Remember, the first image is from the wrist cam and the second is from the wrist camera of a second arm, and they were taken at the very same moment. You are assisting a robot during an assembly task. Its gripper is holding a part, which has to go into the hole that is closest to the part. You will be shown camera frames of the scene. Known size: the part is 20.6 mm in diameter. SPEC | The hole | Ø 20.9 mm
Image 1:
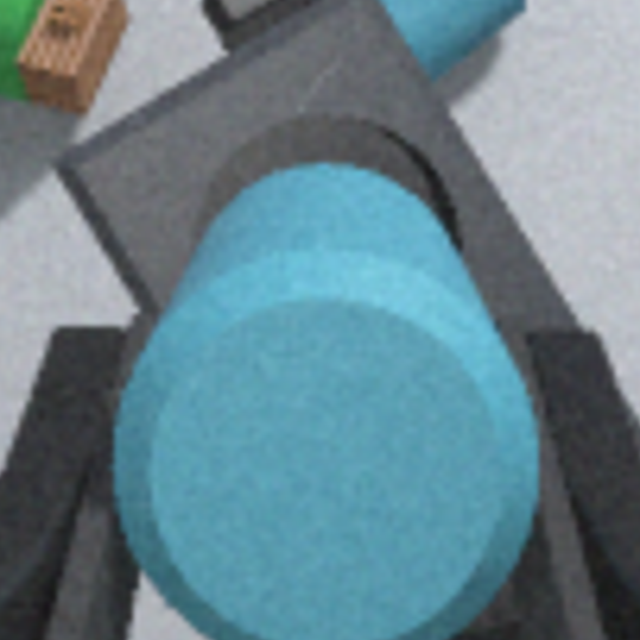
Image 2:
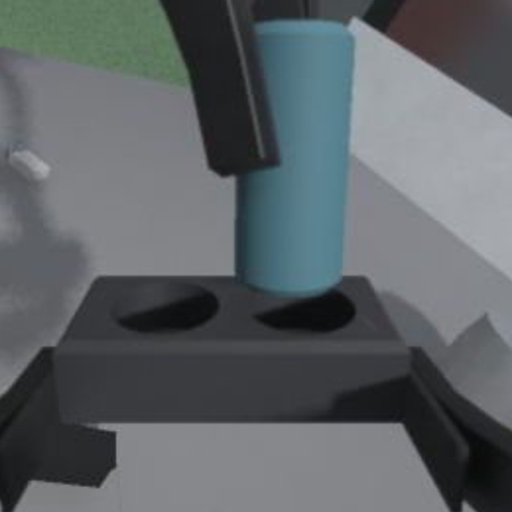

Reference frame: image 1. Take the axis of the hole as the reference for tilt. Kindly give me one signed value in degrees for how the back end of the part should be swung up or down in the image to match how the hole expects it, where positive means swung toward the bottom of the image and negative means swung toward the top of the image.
-3°
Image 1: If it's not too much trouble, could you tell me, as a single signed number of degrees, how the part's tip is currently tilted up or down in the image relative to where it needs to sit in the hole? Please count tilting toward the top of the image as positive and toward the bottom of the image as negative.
+3°
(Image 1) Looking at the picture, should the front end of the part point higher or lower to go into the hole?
lower
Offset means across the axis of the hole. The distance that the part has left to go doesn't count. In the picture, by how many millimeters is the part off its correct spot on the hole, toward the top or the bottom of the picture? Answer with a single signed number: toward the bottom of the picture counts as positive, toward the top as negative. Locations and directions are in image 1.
+3.3 mm
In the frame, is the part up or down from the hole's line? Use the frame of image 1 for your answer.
It's down from the line in the frame.
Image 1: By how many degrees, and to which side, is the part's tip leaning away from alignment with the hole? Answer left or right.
5 degrees, right
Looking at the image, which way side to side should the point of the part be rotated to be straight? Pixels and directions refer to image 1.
Left
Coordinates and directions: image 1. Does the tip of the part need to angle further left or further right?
Further left
